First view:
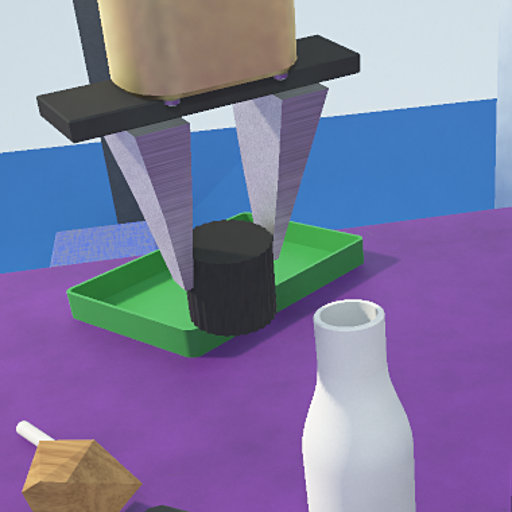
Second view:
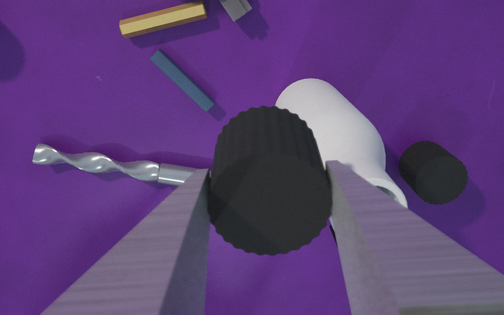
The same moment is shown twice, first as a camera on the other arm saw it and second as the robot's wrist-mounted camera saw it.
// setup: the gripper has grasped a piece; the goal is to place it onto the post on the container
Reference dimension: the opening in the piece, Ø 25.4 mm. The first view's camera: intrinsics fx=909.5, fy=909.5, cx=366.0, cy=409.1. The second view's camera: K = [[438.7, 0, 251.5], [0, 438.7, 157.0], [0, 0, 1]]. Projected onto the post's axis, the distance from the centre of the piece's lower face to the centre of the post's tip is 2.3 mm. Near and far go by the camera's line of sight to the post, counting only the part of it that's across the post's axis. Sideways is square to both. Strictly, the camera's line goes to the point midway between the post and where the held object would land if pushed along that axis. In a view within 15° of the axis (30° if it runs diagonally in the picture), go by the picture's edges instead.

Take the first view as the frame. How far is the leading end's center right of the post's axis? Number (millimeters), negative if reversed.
-38.4
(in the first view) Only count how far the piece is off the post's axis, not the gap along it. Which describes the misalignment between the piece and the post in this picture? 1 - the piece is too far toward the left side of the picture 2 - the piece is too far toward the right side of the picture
1
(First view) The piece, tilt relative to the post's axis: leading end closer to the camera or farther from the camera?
farther
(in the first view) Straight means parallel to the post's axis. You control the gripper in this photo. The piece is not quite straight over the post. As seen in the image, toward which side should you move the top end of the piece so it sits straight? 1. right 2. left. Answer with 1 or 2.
2
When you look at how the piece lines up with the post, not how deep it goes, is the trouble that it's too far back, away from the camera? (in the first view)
Yes
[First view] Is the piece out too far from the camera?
Yes
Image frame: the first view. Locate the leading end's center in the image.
(233, 311)
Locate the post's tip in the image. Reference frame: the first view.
(348, 314)
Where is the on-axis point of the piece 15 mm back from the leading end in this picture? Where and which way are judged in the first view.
(229, 273)
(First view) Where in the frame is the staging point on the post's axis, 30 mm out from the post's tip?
(342, 228)
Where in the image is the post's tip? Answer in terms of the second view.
(369, 214)
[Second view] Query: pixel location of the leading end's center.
(266, 153)
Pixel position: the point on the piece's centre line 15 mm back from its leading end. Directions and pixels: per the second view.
(267, 180)
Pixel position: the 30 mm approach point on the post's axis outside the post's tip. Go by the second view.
(403, 271)
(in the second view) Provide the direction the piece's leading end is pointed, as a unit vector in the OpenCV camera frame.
[0.00, -0.48, 0.88]
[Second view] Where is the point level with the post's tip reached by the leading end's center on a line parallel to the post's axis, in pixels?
(265, 150)
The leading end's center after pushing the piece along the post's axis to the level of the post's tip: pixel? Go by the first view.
(234, 318)
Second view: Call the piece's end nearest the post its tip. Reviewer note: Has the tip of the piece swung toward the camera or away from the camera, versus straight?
The tip has swung 7° toward the camera.
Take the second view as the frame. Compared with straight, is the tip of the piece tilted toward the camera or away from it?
The tip is tilted 7° toward the camera.
